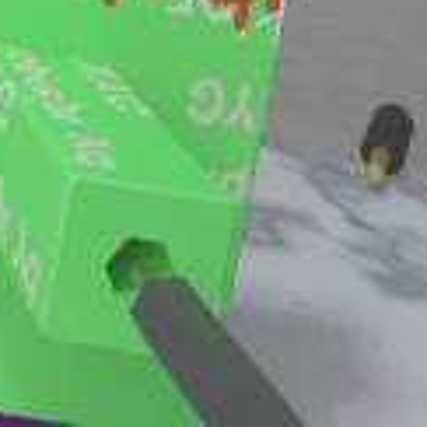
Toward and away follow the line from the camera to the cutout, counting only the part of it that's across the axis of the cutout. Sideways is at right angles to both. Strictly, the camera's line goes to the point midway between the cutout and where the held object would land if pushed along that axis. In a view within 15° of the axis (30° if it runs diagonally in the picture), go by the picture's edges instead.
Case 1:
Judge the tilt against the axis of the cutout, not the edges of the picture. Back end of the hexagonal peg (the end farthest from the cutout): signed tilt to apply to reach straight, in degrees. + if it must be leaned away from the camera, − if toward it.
-2°
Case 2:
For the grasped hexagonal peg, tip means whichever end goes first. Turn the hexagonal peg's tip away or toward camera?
away
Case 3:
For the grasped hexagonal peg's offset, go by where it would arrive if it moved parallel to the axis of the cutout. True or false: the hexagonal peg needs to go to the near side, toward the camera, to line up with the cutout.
False
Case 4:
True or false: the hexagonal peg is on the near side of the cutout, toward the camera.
True
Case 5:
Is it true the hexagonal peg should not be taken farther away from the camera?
No
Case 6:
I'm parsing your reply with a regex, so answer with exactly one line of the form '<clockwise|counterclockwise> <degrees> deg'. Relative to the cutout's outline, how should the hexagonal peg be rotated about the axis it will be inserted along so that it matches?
clockwise 10 deg
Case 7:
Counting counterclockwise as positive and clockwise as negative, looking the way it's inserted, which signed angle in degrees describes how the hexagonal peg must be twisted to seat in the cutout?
-10°
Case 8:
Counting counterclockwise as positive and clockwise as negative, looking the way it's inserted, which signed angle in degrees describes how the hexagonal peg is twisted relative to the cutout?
10°
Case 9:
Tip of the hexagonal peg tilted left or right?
Left
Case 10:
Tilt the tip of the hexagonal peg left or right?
Right
